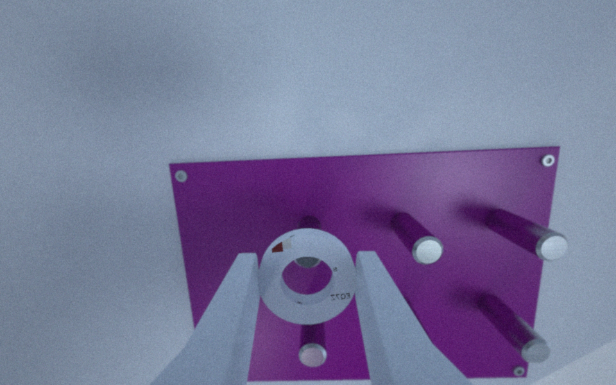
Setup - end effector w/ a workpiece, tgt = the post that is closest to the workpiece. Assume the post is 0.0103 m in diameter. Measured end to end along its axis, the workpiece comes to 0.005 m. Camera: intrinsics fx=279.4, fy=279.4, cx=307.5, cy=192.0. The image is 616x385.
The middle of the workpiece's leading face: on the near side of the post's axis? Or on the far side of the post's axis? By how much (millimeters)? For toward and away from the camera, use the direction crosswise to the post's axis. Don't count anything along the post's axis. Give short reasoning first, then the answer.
Leading end at [307, 272], post at [307, 255]
Gap along the axis ≈ 9.6 mm
Pushed straight on, it lands at [307, 258]
Its miss has a component of 2.4 px to the far side
Scale that way ≈ 2.73 px/mm
Offset = 2.4 / 2.73 = 0.9 mm
Answer: 0.9 mm to the far side
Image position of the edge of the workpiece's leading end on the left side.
[260, 270]
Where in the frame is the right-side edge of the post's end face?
[319, 256]
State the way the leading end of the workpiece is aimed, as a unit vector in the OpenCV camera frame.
[-0.02, -0.22, 0.97]
